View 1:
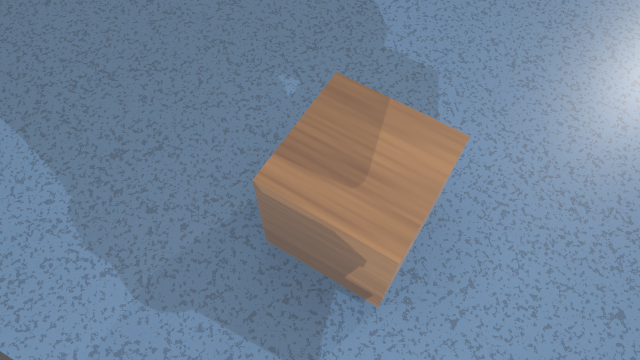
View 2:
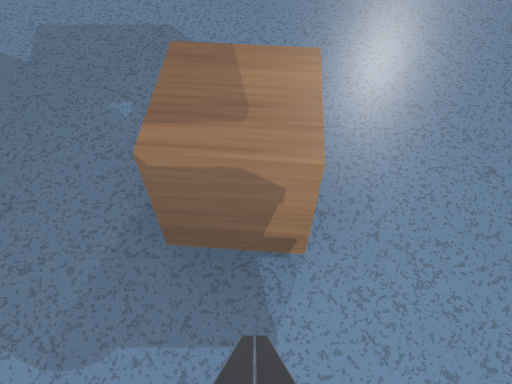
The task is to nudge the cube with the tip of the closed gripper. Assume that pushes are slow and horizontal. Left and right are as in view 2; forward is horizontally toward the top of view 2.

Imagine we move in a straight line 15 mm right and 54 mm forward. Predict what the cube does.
It slides, and turns counterclockwise by about 25° (seen from above).
